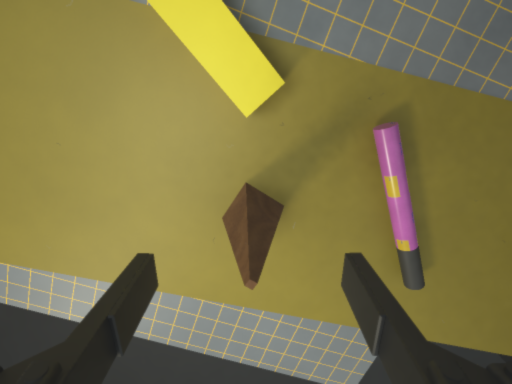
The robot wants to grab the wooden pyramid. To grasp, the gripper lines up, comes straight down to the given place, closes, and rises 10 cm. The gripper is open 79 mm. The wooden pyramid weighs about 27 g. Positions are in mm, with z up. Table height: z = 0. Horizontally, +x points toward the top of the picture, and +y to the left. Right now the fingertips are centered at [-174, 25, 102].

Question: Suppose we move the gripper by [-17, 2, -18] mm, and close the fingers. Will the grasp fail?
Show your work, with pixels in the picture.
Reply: Open fingertips: [169, 276] and [324, 276]
Their height above the table: 84 mm
Way in: clear.
The fingers overlap it by 4 mm from their tips.
Width at the pads: 8 mm
Once gripped, the pads press on it about 15° from head-on.
Weight: about 27 g
Center of mass: [252, 226], 0 mm horizontally from the middle of where it's gripped
The pads can hold that.
Answer: No.

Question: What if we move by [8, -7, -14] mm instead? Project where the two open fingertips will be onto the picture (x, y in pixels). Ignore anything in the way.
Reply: [180, 236] and [350, 236]

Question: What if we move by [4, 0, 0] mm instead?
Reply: [155, 262] and [343, 261]

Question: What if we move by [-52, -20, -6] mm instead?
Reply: [211, 346] and [365, 346]
